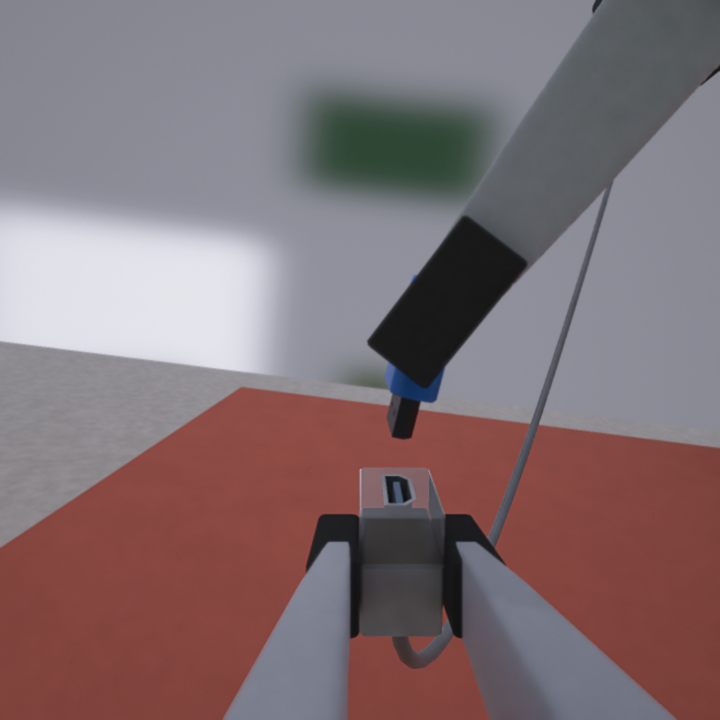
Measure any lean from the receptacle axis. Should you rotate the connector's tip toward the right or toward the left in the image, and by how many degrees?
Toward the right, 13.1°
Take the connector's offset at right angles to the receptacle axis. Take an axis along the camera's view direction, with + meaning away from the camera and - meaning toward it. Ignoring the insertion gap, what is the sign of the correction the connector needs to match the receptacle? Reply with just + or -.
-
